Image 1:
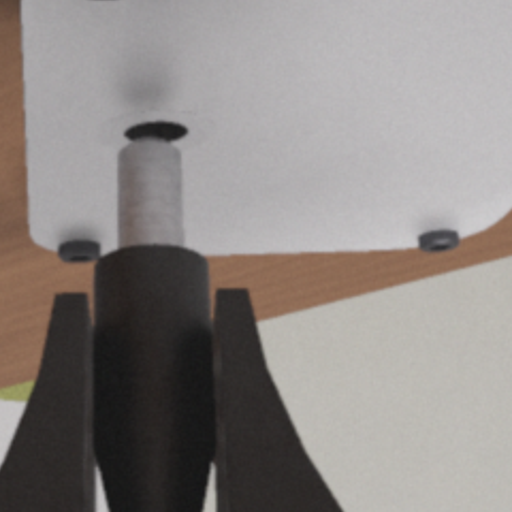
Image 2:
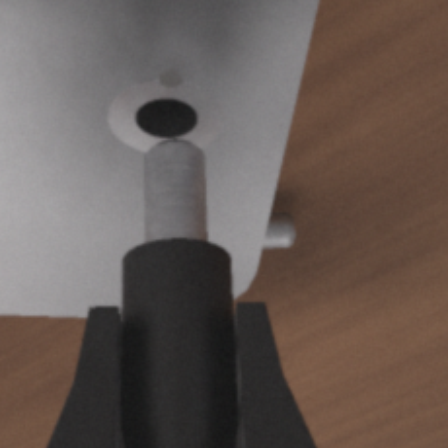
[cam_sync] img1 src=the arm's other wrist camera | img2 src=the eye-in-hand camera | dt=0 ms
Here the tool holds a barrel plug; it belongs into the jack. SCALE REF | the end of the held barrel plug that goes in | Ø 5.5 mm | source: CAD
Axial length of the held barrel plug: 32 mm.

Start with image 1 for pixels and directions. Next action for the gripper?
Swing the barrel plug's rear end 8 degrees farther from the camera, pivoting on its tip. Move the barrel plug 0.7 mm right and 1.9 mm farther from the camera. Then guide it straight in.
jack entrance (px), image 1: x=156, y=132
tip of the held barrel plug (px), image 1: x=149, y=148
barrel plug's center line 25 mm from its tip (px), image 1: x=154, y=441
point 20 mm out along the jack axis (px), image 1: x=167, y=362
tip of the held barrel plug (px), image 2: x=174, y=149
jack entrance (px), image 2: x=166, y=118
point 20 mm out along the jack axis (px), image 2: x=162, y=313
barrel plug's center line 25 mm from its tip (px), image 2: x=180, y=425
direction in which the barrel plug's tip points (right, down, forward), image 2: [-0.04, -0.85, 0.53]
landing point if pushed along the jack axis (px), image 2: x=174, y=131
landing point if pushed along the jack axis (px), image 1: x=147, y=125

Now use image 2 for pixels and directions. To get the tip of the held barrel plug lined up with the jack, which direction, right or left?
left

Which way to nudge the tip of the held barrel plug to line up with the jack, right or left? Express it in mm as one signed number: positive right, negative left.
-0.8
